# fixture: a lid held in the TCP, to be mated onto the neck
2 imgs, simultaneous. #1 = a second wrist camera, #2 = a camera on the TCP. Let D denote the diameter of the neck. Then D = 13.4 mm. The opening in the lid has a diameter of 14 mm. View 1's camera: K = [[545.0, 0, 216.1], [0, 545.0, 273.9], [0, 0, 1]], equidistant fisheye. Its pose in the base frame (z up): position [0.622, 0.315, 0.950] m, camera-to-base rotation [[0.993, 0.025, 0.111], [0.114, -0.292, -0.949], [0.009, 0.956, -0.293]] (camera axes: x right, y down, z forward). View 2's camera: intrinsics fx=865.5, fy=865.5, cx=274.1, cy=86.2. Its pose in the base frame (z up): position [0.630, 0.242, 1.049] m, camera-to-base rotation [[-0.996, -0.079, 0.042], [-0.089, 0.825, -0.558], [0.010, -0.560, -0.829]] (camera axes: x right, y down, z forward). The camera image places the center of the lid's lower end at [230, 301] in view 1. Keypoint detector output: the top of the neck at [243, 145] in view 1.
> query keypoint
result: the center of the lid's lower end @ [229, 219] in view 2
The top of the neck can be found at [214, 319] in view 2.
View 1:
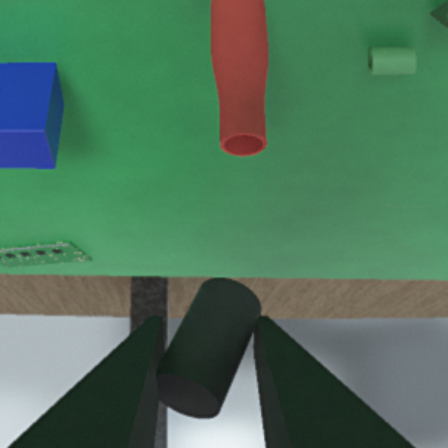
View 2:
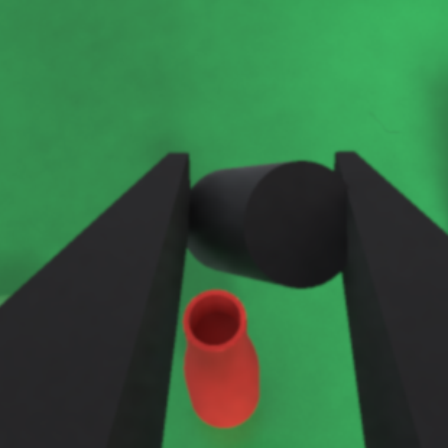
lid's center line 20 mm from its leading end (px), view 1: [202, 360]
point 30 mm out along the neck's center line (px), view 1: [246, 243]
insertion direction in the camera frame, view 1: [-0.01, -0.96, 0.29]
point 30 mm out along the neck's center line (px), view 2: [206, 264]
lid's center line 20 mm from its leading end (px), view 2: [273, 222]
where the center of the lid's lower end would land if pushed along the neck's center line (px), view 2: [236, 312]
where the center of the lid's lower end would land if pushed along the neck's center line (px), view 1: [227, 147]
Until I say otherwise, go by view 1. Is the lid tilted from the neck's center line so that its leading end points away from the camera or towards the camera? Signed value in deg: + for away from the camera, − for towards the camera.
+28
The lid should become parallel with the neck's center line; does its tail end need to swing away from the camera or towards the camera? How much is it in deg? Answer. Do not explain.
28° away
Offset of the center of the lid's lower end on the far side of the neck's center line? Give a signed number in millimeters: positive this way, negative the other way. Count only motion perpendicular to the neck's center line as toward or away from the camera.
+1.3
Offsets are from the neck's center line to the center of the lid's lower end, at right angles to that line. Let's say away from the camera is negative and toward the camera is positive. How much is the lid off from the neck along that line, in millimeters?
-1.3 mm
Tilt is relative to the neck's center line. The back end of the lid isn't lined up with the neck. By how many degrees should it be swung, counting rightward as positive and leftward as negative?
+20°
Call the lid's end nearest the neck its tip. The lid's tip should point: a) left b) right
a
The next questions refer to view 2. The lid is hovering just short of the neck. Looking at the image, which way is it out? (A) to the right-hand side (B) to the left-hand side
A
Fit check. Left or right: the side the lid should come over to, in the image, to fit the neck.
Left
